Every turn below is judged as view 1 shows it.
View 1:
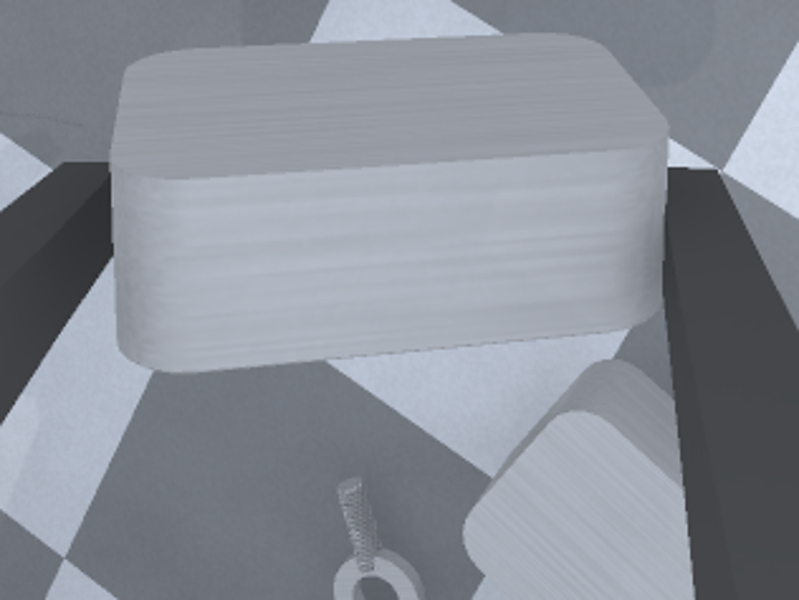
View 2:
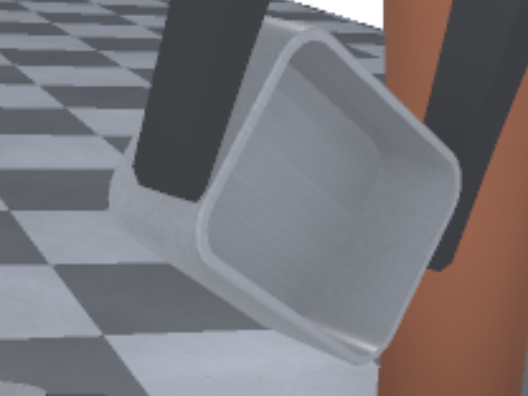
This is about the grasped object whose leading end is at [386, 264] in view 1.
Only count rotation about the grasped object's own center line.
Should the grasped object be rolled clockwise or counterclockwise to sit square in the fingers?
clockwise

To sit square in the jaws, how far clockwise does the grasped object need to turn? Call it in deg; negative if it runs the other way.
14.0

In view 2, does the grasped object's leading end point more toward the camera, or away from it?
toward

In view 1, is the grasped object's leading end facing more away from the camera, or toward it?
away
